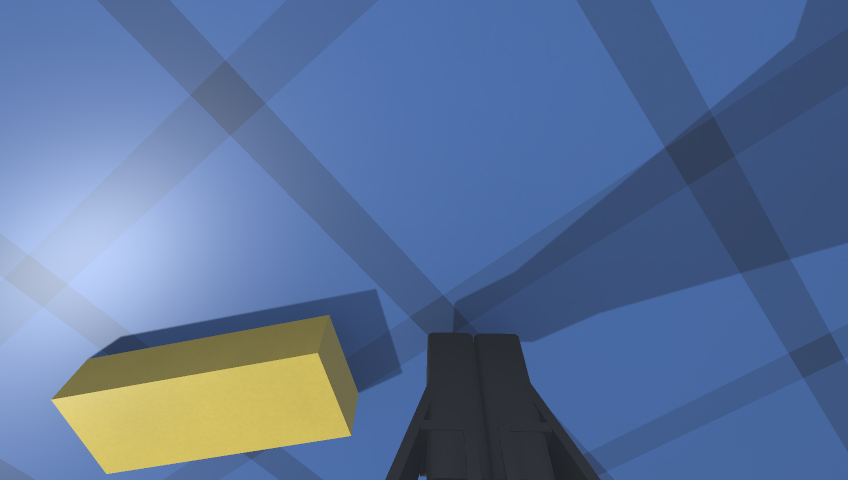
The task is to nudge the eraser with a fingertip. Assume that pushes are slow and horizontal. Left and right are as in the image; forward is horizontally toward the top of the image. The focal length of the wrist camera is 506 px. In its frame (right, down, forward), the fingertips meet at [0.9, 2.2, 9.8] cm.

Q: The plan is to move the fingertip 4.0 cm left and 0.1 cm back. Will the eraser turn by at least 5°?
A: Yes

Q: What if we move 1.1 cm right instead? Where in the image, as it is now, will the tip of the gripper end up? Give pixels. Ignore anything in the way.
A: [526, 351]
